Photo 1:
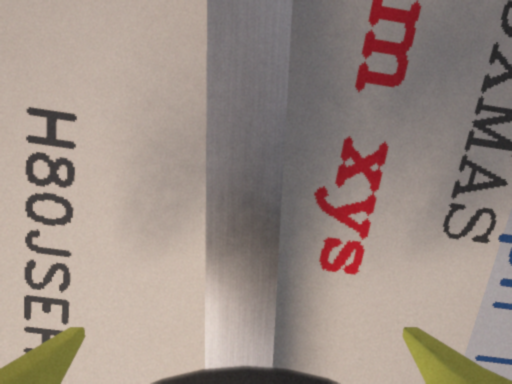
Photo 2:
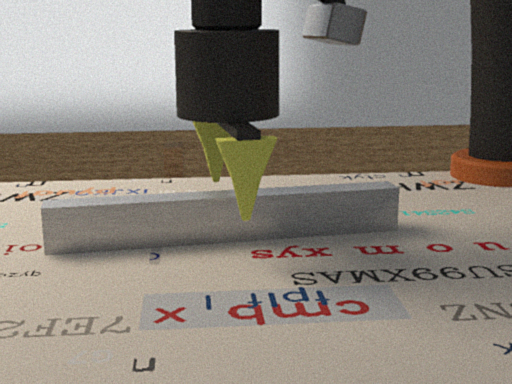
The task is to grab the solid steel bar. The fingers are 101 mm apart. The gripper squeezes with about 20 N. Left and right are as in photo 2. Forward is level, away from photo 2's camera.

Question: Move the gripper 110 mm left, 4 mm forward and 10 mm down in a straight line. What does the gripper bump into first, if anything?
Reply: Nothing
